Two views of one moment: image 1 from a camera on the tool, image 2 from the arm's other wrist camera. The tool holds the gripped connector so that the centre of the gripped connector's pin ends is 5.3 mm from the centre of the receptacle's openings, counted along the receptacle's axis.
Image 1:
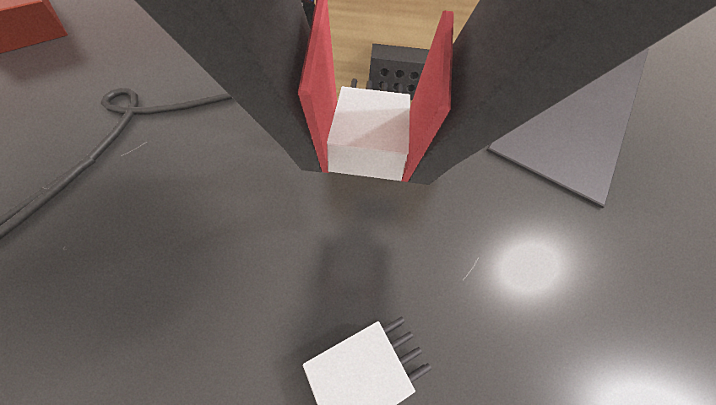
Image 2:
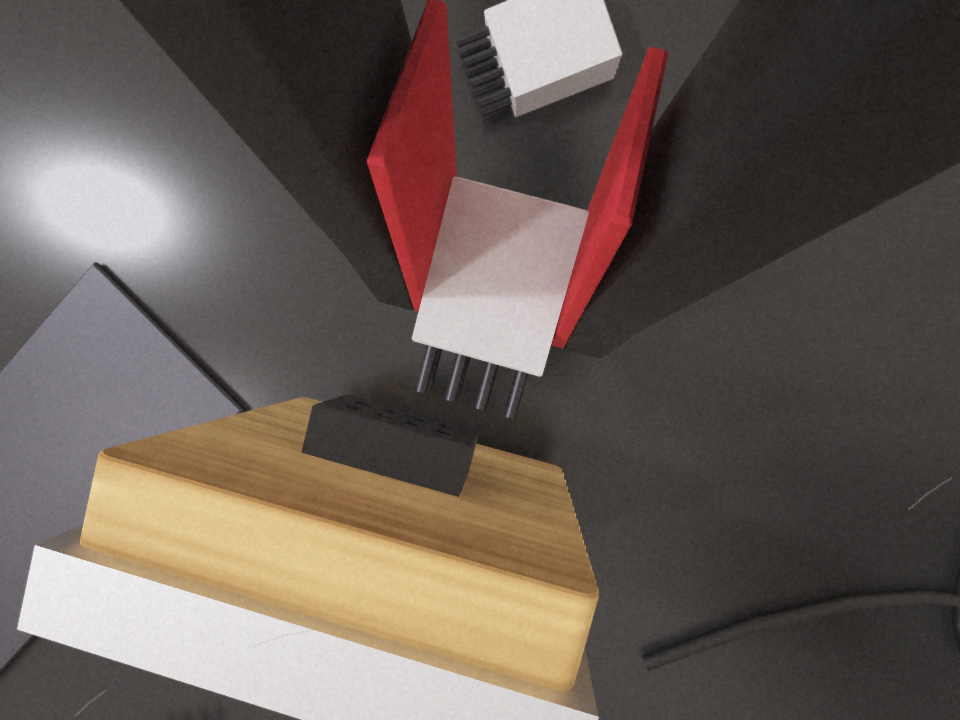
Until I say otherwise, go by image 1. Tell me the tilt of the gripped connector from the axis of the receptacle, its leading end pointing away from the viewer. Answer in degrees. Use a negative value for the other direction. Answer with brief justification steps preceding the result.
If it were straight, the gripped connector would be seen about 37° from end-on
It's seen about 34° from end-on
Its back end leans 37 - 34 = 3° toward the viewer, so its leading end points away from the viewer
=> 3
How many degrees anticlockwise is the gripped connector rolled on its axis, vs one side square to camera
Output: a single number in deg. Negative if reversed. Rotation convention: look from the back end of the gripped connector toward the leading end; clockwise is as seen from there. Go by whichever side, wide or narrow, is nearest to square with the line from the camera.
1
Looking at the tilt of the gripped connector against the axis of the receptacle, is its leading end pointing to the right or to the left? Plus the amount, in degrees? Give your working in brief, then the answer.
Leading end at (376, 90)
30 mm back along its center line: (367, 152)
If it were straight, that would be at (368, 157)
The difference has a component of 1.4 px to the left
At about 3.52 px/mm, that's 1.4 / 3.52 = 0.4 mm
Its back end leans asin(0.4 / 30) = 1° that way, so its leading end points to the right
=> 1° right
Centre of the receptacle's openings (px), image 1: (405, 81)
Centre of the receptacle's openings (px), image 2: (402, 417)
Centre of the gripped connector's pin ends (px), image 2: (466, 401)
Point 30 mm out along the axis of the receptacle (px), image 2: (446, 244)
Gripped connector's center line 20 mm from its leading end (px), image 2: (498, 286)
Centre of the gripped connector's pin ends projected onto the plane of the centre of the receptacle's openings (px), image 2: (458, 431)
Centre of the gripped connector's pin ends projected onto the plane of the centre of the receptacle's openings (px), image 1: (377, 80)
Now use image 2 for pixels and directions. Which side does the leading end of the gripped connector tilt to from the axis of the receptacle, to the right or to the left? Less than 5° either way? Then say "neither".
neither
